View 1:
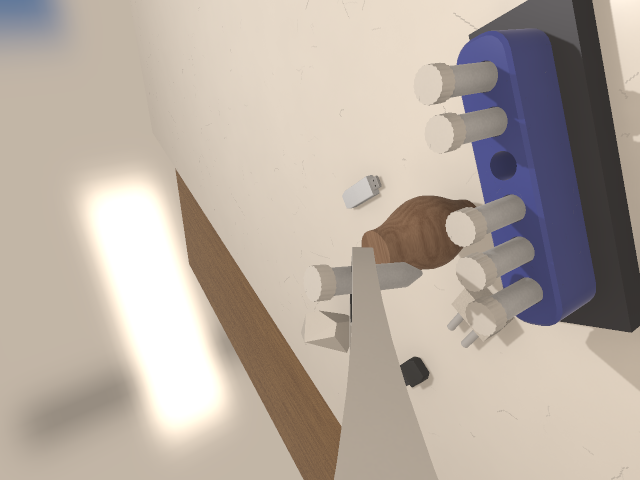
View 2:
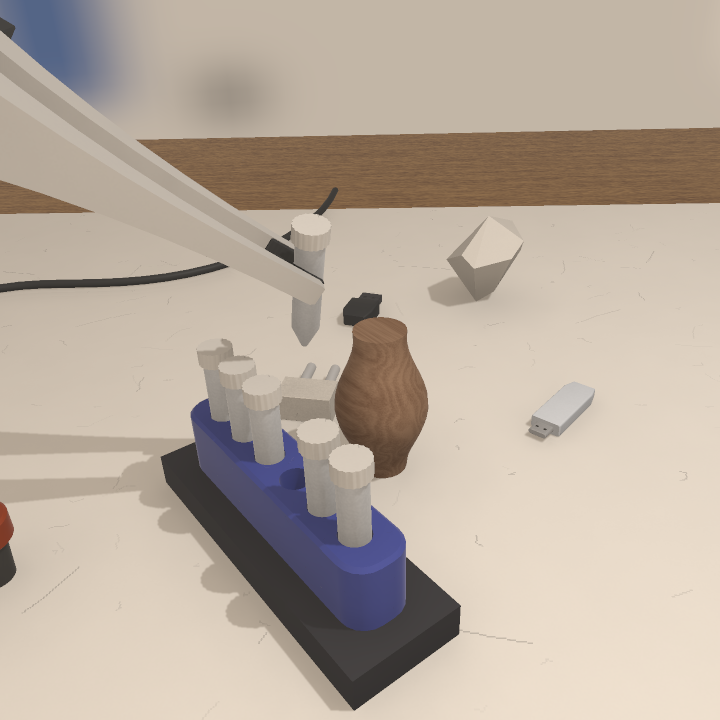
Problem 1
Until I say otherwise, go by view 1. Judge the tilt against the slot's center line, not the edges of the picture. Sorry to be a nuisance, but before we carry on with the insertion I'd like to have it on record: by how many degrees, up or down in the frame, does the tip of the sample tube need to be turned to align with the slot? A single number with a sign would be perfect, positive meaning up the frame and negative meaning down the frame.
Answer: +14°
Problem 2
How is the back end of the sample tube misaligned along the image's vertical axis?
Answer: Tilted up
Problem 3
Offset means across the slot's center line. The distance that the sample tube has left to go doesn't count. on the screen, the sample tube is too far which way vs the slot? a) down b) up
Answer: a
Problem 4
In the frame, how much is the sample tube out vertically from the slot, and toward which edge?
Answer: 27 mm, toward the bottom edge
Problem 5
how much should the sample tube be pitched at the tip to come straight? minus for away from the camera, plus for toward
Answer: +5°
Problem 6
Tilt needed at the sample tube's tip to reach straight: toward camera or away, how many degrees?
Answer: Toward, 5°
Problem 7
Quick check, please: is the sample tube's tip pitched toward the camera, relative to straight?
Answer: No
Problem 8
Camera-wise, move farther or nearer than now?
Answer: Nearer
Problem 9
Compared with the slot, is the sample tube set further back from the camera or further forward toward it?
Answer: Further back
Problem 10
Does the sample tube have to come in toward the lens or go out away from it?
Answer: in
